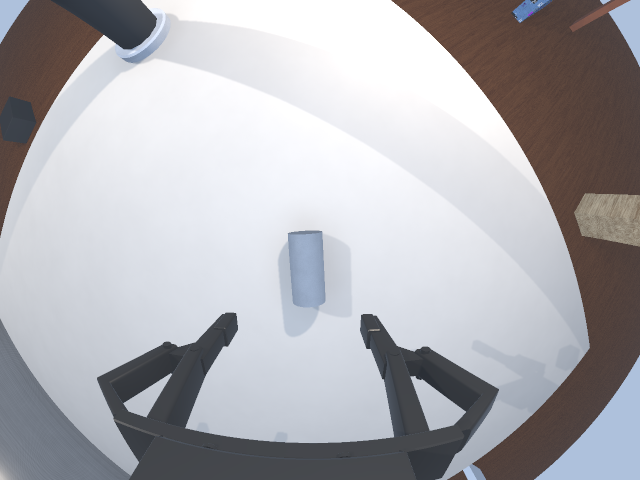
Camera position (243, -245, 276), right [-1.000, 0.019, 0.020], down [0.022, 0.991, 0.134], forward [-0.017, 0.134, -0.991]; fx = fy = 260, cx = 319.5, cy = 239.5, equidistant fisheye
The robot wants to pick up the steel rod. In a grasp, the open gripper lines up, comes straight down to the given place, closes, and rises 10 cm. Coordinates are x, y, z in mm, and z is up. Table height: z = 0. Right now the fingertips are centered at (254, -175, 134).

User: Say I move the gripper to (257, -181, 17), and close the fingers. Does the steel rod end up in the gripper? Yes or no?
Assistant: Yes
